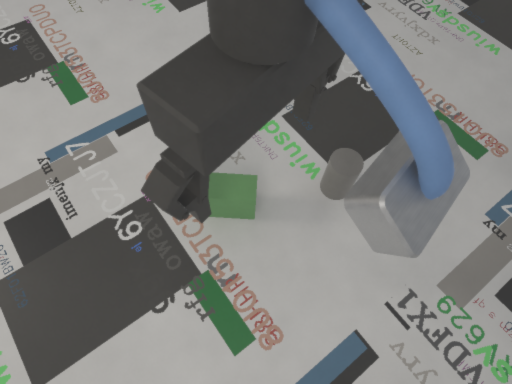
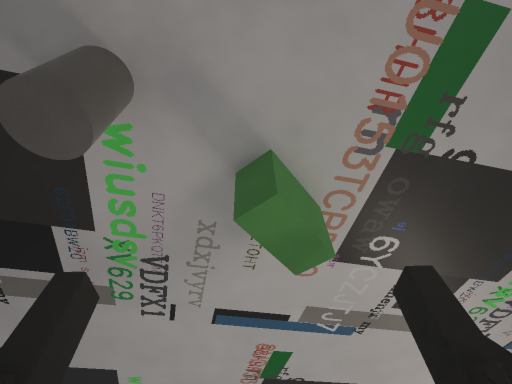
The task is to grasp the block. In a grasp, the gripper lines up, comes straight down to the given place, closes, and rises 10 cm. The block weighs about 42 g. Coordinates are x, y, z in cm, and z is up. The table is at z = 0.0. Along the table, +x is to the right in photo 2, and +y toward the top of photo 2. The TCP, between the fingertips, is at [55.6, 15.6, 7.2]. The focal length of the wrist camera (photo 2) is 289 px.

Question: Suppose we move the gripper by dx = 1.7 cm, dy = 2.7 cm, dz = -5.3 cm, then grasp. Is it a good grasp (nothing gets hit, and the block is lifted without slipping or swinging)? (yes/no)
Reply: no

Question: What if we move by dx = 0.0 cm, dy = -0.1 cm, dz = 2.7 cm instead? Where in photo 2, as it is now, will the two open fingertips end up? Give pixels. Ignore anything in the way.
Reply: [53, 374] and [436, 363]

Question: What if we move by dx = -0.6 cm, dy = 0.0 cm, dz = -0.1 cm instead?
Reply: [77, 284] and [381, 278]

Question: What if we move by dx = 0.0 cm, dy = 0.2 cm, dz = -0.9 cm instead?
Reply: [101, 262] and [389, 257]

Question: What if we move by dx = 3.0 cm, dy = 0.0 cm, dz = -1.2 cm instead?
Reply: [187, 256] and [461, 252]

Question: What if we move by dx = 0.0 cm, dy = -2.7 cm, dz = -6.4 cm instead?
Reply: [155, 217] and [338, 214]

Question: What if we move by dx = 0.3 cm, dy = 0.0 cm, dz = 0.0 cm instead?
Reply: [101, 285] and [405, 279]

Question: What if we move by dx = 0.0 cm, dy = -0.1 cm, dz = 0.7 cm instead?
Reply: [85, 307] and [406, 300]
